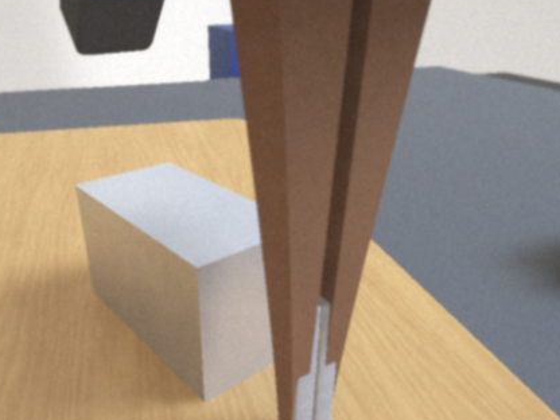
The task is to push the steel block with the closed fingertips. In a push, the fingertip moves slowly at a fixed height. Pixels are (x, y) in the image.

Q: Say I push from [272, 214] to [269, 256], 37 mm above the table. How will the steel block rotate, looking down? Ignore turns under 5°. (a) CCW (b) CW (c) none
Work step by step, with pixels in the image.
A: In the image, it goes mostly down.
The center of mass is at [183, 264]. Projected to the push's height, it's at [181, 233].
The push's line passes right of the center of mass.
Pushing down, right of the center of mass, turns it clockwise.
Answer: b
